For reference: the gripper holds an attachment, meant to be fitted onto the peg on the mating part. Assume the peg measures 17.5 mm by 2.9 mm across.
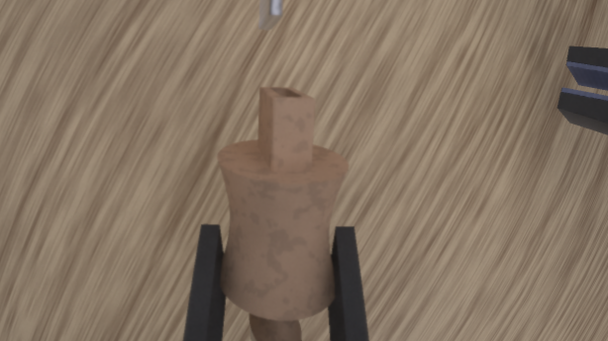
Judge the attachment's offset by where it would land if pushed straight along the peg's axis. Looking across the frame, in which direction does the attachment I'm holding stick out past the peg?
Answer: To the right.
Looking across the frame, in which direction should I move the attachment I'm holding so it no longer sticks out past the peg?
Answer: To the left.
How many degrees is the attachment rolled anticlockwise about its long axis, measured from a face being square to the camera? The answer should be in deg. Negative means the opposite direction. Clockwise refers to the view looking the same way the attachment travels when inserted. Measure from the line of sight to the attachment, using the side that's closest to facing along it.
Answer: -10
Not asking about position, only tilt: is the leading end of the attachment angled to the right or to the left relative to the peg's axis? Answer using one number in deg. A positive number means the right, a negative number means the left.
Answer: 1
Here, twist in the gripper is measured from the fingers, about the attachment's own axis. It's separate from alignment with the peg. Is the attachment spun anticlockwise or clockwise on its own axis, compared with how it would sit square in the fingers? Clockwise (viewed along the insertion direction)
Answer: clockwise
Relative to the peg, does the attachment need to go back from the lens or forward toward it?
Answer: Forward toward the lens, 3 mm.
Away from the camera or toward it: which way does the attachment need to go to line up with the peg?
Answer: toward
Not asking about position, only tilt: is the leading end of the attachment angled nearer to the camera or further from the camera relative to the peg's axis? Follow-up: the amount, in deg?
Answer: nearer, 8°
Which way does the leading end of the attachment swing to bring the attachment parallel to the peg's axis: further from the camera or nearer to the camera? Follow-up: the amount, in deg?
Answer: further, 8°
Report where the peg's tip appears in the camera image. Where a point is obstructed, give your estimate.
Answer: [269, 22]
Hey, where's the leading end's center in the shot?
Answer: [284, 91]
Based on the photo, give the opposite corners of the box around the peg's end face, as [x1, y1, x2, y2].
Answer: [258, 14, 283, 30]
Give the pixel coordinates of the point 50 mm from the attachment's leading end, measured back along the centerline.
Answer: [275, 295]
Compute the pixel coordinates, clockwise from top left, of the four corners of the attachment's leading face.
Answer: [259, 86], [293, 87], [316, 98], [274, 97]
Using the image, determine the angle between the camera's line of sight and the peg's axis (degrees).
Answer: 79°
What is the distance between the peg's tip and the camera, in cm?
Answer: 9.4 cm
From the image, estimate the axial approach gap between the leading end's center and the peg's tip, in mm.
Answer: 15 mm
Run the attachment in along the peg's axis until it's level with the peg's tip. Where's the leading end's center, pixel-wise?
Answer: [286, 25]
